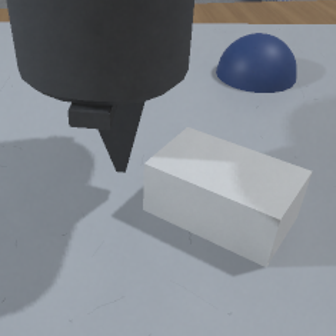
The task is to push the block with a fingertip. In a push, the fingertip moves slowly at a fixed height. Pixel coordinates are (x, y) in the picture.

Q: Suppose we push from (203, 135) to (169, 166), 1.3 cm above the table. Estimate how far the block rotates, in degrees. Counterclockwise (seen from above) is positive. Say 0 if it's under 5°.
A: 28
